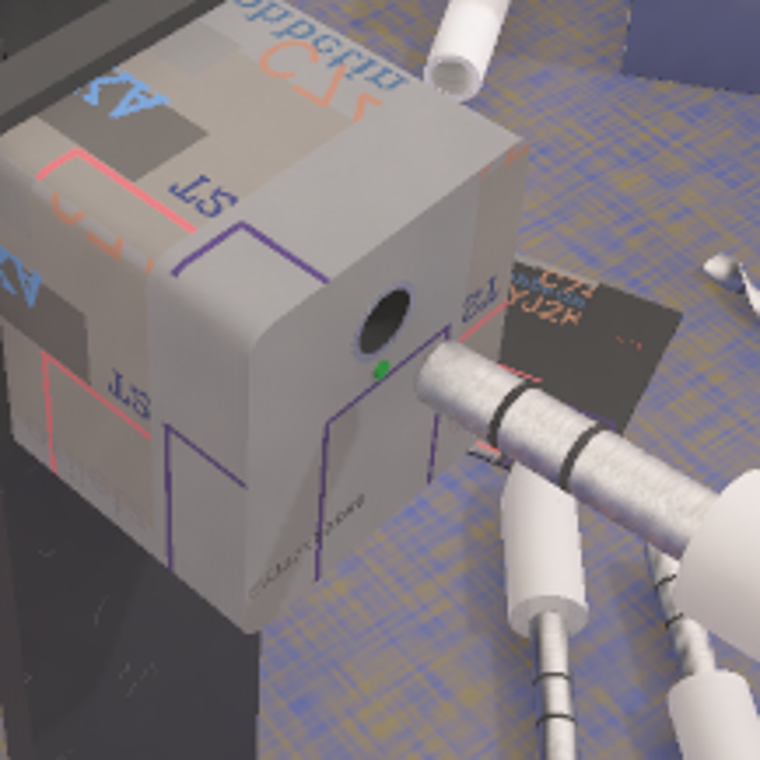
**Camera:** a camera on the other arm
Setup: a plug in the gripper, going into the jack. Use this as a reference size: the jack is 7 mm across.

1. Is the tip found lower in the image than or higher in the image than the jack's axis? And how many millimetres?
Lower, 1.1 mm

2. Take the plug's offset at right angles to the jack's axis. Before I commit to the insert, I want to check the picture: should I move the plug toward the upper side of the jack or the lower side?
Move it toward the upper side in the picture.

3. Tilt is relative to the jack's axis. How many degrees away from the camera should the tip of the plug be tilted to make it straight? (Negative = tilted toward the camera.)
-4°

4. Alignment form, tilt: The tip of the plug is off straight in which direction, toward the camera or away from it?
The tip is off straight by 4° away from the camera.

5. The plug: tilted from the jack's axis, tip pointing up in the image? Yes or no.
No

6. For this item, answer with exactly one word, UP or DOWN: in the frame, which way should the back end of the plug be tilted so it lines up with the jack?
DOWN

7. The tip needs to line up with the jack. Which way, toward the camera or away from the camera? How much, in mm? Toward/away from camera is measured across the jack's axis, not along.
Toward, 1.4 mm

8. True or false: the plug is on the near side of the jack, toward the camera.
False

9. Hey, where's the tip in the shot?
(430, 367)

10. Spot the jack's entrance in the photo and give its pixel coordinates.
(384, 321)

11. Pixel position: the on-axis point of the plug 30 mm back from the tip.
(720, 541)

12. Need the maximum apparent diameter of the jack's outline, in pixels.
77 px

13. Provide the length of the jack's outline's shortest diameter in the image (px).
33 px

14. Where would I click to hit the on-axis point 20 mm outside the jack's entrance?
(563, 441)

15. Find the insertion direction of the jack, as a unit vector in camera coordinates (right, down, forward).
[-0.71, -0.47, 0.53]

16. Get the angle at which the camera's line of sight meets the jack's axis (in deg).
65 degrees

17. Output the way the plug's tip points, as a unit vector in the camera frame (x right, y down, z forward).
[-0.70, -0.41, 0.59]

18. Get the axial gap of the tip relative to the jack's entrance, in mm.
5.6 mm

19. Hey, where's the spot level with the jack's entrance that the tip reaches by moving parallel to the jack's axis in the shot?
(383, 334)

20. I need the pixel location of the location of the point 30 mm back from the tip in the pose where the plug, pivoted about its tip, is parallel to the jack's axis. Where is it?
(716, 561)
